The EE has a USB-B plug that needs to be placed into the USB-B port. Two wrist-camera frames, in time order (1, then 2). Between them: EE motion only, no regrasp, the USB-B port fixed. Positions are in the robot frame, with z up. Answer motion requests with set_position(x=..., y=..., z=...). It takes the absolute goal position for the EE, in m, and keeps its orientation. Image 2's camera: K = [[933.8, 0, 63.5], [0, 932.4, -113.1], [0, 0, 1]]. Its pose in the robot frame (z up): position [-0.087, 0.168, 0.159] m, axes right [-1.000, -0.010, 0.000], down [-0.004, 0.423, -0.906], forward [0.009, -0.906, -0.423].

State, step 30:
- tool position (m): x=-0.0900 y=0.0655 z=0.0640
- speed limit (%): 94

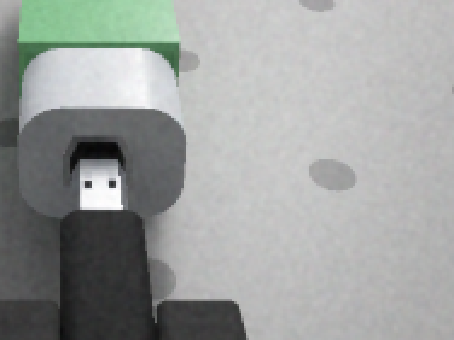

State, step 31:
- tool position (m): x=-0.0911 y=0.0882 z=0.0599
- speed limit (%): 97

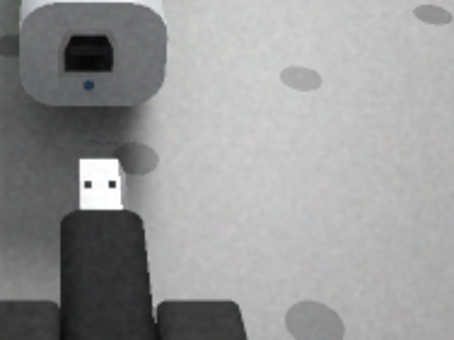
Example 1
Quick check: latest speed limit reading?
97%
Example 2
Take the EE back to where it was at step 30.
set_position(x=-0.0900, y=0.0655, z=0.0640)
